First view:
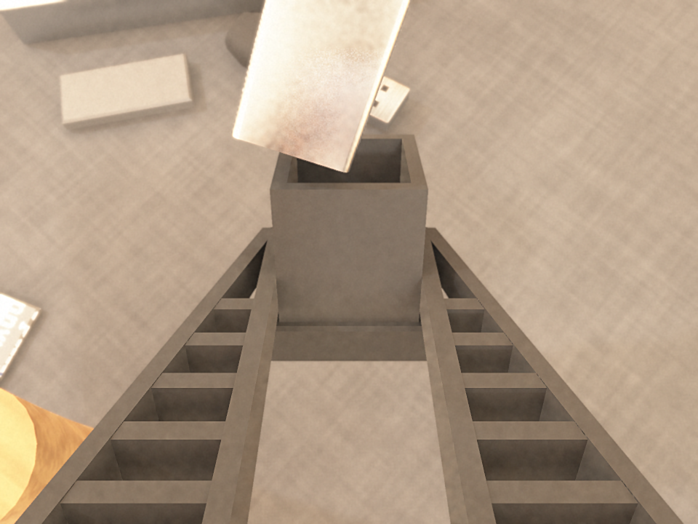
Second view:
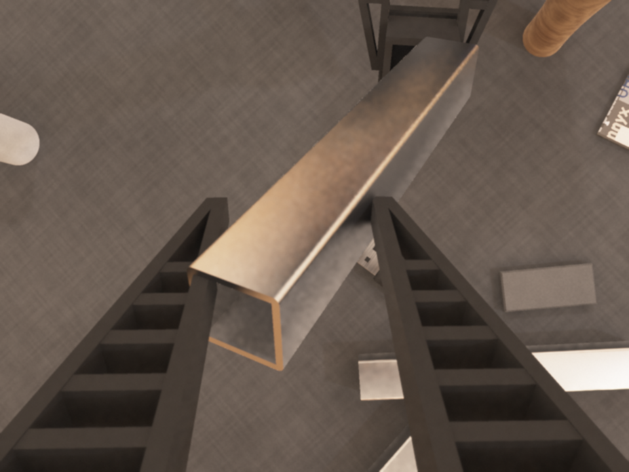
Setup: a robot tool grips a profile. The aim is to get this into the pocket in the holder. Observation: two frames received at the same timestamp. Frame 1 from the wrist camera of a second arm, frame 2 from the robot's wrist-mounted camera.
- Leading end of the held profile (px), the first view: (294, 135)
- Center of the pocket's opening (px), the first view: (349, 159)
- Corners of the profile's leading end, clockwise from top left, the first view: (245, 101), (347, 135), (349, 174), (229, 136)
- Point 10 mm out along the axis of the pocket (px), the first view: (349, 88)
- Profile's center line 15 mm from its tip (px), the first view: (330, 20)
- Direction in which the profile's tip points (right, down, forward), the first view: [-0.32, 0.82, 0.46]
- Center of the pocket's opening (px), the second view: (418, 74)
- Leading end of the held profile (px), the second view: (446, 68)
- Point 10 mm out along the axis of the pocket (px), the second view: (418, 88)
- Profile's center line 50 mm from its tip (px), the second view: (376, 152)
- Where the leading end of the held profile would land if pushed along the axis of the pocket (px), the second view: (446, 61)
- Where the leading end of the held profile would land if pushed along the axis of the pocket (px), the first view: (296, 171)
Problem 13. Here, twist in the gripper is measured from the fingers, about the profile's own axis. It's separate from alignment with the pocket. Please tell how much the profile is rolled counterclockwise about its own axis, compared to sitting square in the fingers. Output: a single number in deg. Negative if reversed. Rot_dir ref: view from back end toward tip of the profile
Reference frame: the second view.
+1
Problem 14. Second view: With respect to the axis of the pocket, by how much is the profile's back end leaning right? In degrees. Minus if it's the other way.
-19
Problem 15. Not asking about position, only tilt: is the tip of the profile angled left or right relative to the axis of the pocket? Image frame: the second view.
Right
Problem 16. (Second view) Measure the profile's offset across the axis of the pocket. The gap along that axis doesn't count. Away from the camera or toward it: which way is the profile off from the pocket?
toward
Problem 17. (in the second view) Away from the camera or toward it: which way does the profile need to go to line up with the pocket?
away
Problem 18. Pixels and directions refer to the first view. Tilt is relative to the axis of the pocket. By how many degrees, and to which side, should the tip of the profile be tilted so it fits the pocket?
19° to the right
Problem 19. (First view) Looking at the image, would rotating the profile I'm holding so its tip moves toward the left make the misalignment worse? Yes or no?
Yes
